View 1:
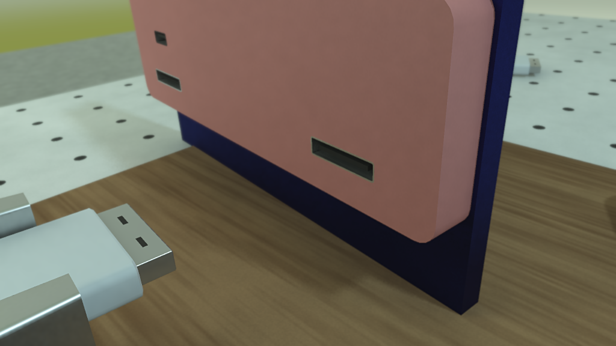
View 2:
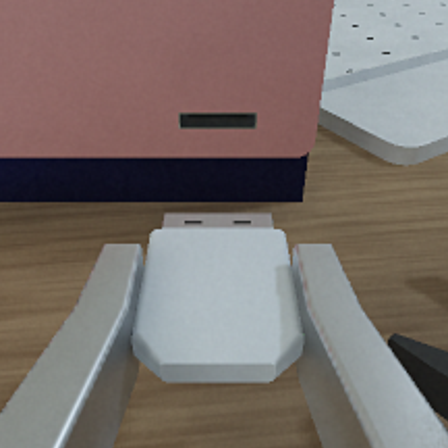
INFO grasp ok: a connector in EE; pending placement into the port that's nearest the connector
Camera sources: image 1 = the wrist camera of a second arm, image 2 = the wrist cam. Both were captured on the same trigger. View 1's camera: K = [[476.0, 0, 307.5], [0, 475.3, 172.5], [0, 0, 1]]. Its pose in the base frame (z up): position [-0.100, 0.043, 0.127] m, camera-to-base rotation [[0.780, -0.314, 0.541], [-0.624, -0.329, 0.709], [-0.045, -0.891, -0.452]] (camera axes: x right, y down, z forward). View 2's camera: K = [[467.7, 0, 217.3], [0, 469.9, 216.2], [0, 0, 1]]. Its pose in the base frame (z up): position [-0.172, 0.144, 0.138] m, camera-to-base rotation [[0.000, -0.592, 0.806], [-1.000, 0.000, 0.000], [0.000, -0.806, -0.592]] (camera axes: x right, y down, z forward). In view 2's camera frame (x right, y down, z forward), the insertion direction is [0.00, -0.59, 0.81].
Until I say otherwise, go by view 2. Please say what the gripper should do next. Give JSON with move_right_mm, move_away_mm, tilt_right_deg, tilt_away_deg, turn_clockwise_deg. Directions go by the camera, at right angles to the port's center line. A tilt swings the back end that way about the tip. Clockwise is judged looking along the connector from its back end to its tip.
{"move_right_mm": 0.0, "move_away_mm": 0.1, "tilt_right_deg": 0, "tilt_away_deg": 0, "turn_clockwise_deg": 0}
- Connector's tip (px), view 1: [150, 233]
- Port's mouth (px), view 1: [340, 158]
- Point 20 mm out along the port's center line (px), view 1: [289, 178]
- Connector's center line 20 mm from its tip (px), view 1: [63, 268]
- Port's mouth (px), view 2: [217, 120]
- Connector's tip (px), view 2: [217, 221]
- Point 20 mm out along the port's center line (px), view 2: [217, 146]
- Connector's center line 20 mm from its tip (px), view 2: [217, 273]
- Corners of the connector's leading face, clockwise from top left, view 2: [164, 212], [271, 212], [270, 229], [165, 229]
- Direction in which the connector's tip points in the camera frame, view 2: [0.00, -0.59, 0.81]
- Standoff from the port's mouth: 0.062 m
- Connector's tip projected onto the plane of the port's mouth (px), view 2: [217, 120]
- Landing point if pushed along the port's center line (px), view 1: [340, 158]
